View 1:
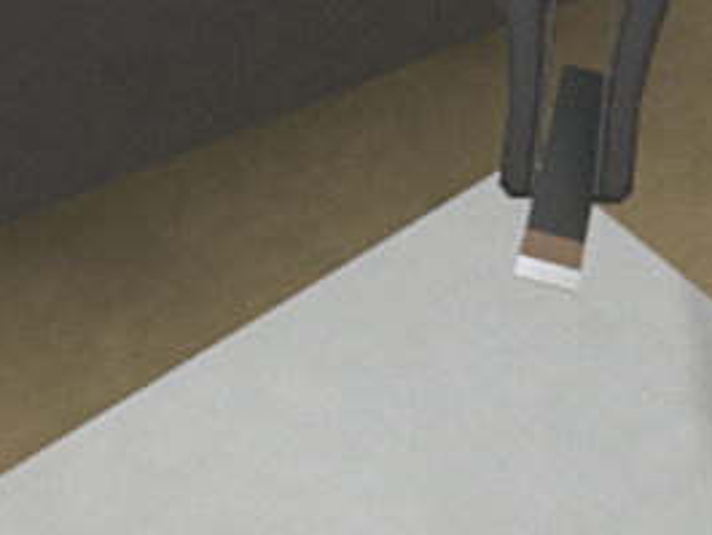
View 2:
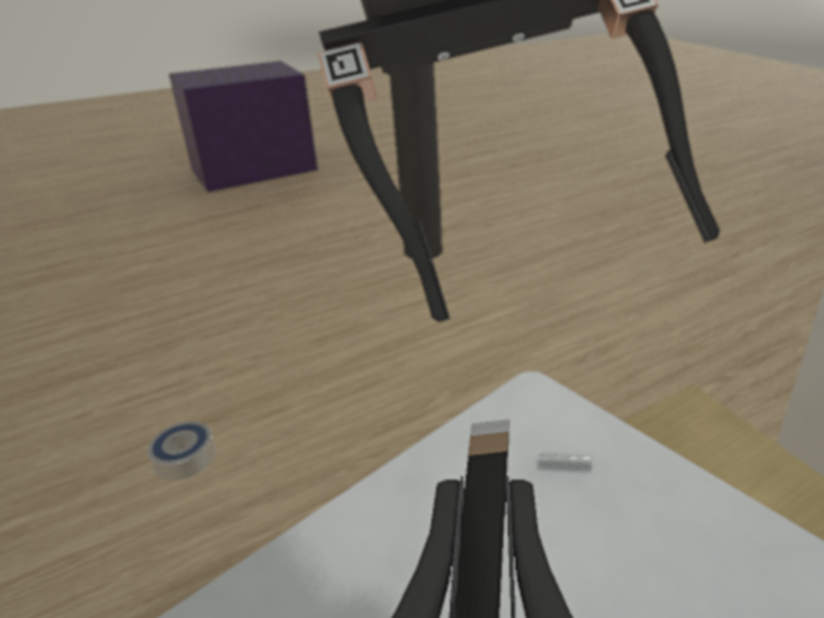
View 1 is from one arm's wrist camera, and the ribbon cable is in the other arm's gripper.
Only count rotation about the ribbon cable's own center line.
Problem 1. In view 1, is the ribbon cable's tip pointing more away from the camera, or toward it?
Toward
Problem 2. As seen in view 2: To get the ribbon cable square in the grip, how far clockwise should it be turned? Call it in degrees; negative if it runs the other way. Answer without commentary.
13.4
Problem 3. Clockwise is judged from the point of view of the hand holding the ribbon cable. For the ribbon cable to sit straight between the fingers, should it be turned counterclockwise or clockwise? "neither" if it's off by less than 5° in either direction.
Clockwise
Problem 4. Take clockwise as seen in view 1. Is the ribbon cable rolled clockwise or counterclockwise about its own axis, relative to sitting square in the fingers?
Clockwise
